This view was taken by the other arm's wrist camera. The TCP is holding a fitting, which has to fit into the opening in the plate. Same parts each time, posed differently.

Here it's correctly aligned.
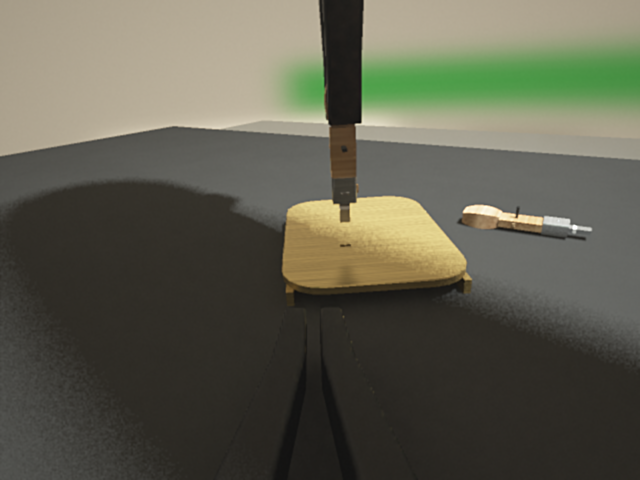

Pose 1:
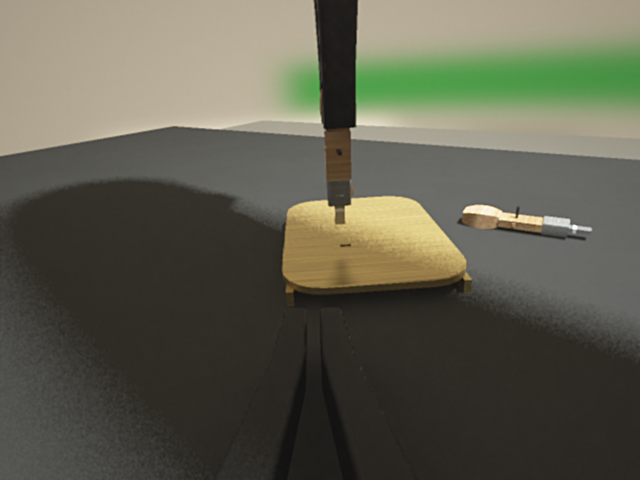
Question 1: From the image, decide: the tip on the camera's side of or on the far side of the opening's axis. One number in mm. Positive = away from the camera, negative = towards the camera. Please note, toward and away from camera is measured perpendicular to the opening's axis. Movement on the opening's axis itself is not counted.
+1.9
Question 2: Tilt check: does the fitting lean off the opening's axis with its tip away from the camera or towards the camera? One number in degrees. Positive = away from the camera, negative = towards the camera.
0
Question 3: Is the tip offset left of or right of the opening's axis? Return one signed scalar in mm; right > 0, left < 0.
-2.4
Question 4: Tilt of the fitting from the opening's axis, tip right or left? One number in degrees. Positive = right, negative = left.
0
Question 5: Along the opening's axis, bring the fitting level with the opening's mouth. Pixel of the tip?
(340, 243)

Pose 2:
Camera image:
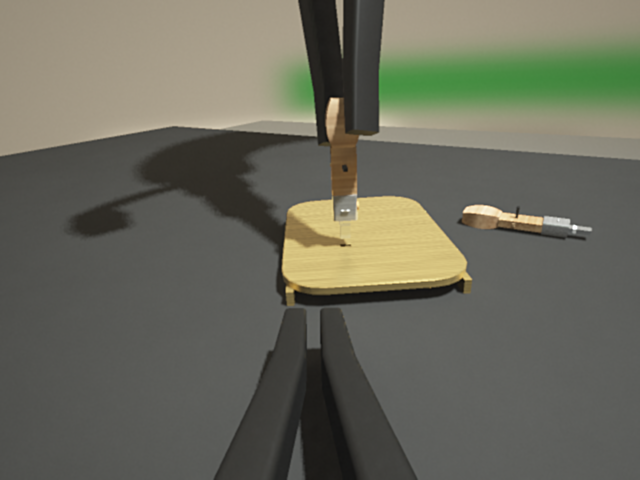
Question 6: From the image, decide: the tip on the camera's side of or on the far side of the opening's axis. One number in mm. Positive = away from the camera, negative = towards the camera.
-0.1
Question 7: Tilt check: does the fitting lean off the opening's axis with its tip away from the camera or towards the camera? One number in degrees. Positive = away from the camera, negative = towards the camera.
0
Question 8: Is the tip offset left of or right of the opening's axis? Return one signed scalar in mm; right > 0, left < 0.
0.0
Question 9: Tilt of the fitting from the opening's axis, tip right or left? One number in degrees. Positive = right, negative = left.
0
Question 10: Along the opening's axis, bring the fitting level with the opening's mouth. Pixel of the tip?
(345, 245)

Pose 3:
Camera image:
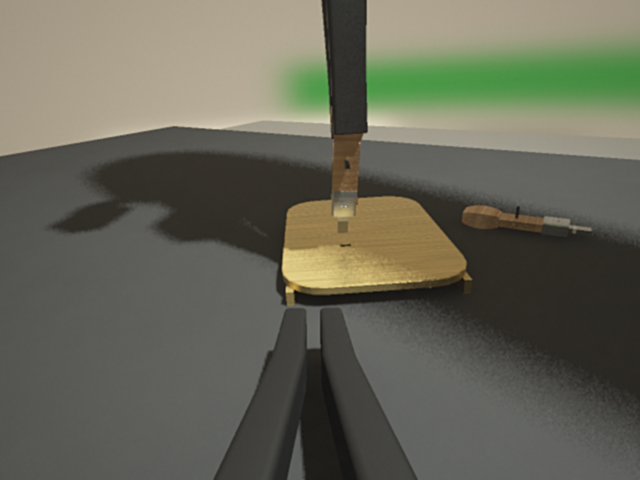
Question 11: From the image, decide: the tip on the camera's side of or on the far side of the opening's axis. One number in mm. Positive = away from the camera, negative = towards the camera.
+0.9
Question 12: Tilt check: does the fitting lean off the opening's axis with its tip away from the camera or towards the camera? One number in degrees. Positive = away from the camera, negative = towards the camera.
+5
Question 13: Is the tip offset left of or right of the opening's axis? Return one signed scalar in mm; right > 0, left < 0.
-1.4
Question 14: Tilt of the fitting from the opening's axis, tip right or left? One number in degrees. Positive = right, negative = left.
-4
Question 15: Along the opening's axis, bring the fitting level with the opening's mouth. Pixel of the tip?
(342, 244)
